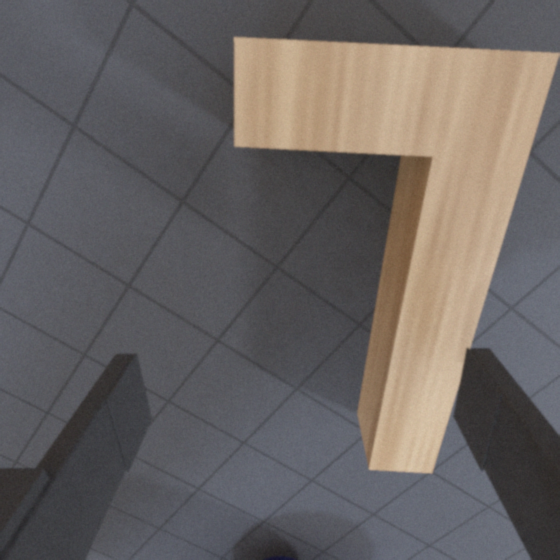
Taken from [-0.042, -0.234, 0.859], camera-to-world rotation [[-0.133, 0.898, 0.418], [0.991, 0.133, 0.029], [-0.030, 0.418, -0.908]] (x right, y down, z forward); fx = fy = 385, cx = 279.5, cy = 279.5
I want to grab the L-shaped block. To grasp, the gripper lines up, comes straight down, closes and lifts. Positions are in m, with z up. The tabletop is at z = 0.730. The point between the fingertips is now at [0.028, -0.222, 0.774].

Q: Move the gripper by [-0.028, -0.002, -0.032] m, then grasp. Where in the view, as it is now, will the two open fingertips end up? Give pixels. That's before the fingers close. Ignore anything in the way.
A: [171, 253] and [441, 245]

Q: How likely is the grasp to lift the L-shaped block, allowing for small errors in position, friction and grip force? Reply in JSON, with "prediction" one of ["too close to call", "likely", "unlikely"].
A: {"prediction": "unlikely"}

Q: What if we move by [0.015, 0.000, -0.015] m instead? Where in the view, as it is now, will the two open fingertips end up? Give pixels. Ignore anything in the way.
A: [161, 392] and [425, 389]

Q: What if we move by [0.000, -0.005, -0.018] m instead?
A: [147, 348] and [420, 344]

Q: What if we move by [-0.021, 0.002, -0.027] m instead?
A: [179, 282] and [453, 275]

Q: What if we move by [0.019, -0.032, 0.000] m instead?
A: [40, 424] and [331, 422]

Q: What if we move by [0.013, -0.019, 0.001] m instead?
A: [79, 416] and [380, 413]

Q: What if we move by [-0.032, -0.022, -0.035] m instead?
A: [112, 231] and [380, 222]

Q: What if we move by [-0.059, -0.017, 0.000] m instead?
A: [63, 165] and [472, 150]
